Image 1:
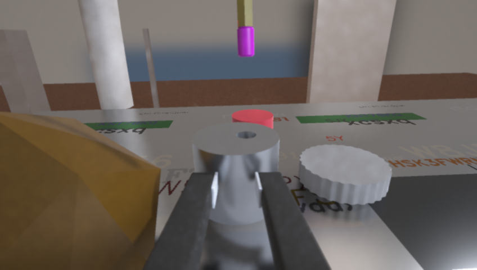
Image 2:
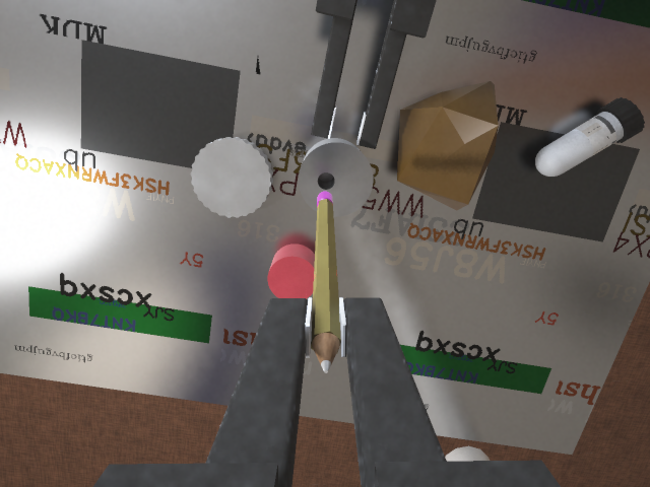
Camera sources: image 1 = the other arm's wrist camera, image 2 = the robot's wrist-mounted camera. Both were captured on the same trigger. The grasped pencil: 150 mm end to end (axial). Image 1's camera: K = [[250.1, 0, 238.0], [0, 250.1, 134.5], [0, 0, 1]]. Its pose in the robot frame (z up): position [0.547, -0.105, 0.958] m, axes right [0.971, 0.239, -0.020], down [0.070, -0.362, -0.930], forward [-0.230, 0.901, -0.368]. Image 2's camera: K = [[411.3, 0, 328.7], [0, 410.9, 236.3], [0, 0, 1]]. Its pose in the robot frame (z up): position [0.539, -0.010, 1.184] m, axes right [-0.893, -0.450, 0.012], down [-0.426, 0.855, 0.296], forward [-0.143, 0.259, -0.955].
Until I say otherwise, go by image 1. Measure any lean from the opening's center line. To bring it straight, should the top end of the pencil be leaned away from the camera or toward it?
Lean it 5 degrees toward the camera.
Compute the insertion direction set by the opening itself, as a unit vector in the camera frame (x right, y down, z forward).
[0.02, 0.93, 0.37]
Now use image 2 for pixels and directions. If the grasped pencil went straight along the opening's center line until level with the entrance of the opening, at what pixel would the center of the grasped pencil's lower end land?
(324, 184)
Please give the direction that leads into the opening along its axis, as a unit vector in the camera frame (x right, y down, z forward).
[-0.01, -0.30, 0.96]
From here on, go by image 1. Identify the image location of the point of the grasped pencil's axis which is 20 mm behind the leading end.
(245, 16)
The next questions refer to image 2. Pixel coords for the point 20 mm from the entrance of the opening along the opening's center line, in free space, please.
(326, 186)
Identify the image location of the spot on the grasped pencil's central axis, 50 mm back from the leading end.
(325, 228)
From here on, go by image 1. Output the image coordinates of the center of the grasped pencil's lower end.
(246, 56)
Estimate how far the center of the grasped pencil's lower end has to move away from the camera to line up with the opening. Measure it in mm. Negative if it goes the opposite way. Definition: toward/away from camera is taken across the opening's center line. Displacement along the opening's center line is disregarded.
-2.7
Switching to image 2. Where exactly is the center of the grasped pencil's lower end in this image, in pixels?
(325, 198)
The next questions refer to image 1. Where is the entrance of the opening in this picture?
(246, 134)
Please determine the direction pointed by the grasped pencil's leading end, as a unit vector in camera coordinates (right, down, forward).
[0.04, 0.96, 0.29]
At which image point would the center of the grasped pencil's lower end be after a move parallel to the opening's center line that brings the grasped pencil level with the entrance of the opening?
(246, 133)
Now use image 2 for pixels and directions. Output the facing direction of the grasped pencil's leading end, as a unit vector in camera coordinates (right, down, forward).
[-0.01, -0.38, 0.93]
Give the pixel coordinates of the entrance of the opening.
(326, 181)
